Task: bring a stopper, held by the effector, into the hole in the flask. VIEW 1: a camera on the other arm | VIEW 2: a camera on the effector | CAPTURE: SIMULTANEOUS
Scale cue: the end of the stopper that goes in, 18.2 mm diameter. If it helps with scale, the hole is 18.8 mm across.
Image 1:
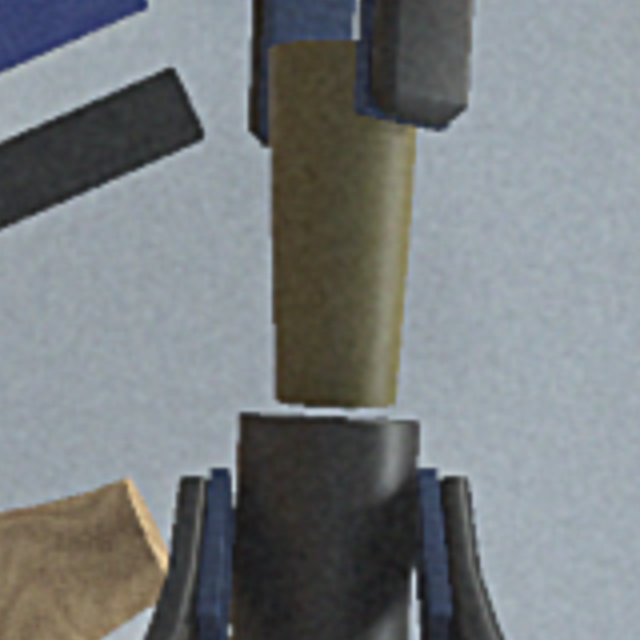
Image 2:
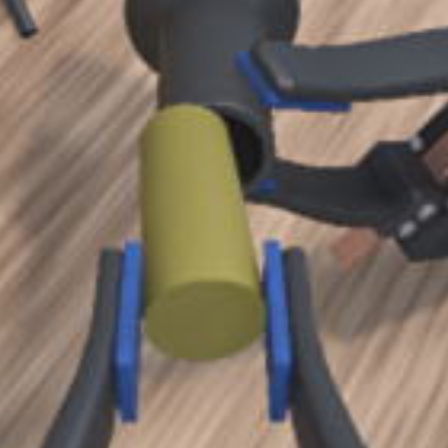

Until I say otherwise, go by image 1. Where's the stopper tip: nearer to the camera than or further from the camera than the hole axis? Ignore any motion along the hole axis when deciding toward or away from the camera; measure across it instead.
Further

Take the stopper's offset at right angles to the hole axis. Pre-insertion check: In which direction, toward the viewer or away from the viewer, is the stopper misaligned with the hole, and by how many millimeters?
Away from the viewer, 7 mm

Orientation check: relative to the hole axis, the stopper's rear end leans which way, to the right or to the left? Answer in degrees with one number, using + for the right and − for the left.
-1

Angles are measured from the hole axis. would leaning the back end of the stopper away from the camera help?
yes

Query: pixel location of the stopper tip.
(335, 401)

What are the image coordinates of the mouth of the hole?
(329, 416)

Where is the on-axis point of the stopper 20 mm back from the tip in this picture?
(340, 248)

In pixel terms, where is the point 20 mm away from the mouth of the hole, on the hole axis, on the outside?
(337, 257)

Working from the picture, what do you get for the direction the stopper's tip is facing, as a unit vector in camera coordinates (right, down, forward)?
[-0.03, 0.98, 0.20]

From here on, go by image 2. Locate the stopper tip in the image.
(183, 140)

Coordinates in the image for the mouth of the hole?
(214, 155)

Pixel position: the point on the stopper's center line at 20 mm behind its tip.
(192, 214)

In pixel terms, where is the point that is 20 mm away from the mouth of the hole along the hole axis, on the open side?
(216, 222)

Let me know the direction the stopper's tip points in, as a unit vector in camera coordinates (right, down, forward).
[-0.11, -0.71, 0.70]

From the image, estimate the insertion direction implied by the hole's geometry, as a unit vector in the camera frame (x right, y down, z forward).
[-0.02, -0.65, 0.76]

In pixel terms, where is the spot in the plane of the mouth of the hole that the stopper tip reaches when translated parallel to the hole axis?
(183, 134)

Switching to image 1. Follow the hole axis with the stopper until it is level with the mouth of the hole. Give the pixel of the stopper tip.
(334, 416)

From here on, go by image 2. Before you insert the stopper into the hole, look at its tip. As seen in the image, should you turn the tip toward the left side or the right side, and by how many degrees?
The right side, 5 degrees

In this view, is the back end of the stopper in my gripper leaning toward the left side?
No
